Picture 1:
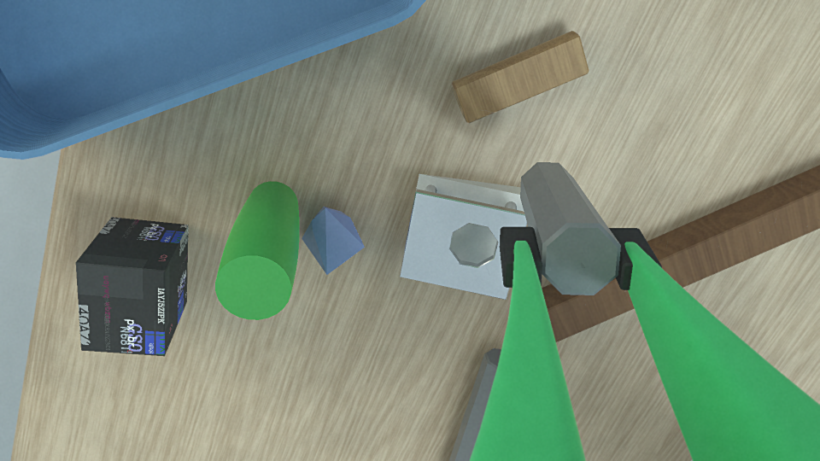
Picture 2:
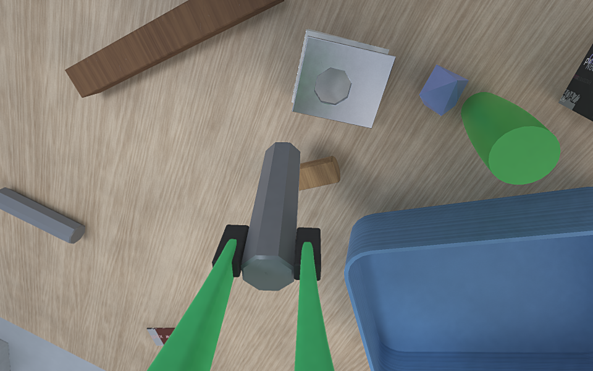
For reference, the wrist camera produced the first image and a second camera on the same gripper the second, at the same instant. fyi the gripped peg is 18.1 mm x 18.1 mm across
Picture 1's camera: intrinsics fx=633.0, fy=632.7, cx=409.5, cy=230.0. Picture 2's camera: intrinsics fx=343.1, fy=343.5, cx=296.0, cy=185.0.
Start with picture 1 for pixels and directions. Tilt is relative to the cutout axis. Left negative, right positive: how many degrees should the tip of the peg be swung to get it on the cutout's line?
2°
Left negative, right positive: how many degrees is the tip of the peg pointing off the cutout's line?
-2°
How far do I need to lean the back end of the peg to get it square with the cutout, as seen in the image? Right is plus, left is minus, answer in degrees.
-2°
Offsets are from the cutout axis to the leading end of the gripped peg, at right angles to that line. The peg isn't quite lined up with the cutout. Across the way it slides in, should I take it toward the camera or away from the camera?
away
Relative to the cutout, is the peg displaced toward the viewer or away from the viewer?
Toward the viewer
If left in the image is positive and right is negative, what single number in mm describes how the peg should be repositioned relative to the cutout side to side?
+28.7 mm
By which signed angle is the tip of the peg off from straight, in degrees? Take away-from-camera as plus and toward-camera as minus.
+6°
